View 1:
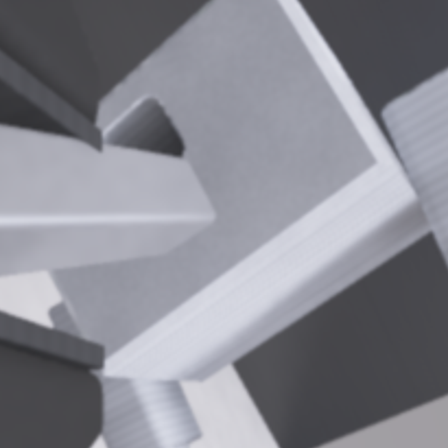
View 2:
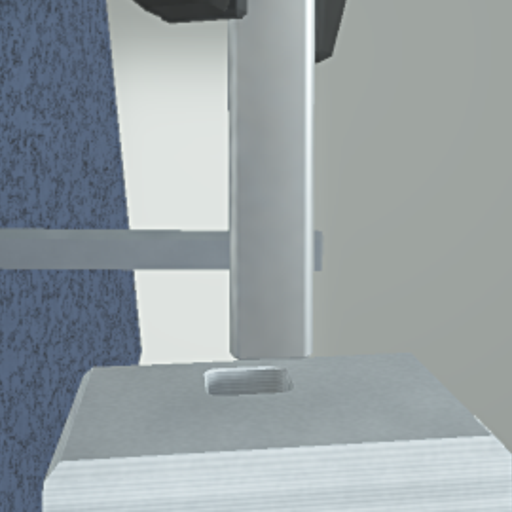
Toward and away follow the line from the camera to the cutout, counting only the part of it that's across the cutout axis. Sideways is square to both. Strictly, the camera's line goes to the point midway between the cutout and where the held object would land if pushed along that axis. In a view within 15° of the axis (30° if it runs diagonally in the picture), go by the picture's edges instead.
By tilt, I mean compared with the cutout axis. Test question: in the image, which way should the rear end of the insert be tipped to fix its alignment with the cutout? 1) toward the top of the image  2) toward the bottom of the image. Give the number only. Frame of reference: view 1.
1
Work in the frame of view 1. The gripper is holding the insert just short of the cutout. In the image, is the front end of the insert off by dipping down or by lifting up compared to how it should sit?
up
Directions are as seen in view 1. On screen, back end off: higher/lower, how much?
Lower, 6°
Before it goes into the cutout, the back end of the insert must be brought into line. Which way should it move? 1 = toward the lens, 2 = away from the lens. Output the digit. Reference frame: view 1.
2
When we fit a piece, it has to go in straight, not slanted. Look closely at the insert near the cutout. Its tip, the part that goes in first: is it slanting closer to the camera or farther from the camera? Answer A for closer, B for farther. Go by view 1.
B
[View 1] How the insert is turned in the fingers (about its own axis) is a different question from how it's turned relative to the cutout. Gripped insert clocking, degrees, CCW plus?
+24°
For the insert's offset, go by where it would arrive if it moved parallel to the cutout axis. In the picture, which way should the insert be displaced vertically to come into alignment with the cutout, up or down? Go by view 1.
Up
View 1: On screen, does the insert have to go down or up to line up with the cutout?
Up
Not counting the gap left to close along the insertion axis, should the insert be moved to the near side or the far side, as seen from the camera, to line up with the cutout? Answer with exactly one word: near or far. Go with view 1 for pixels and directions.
far
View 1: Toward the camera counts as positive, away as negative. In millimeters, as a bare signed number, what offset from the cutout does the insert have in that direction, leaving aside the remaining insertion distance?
11.7
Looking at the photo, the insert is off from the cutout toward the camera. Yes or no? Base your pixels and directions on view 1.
Yes
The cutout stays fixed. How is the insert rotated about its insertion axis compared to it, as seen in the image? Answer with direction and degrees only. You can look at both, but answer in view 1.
clockwise 5 degrees
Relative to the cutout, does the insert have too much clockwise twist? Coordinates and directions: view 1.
Yes.
